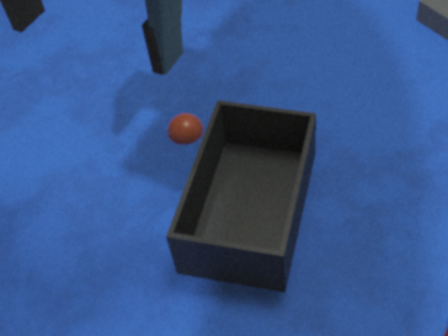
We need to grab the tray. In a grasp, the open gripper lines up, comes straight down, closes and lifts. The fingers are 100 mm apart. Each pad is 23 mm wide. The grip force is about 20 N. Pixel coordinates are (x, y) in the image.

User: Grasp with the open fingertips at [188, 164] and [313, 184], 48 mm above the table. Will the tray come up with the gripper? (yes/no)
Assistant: yes
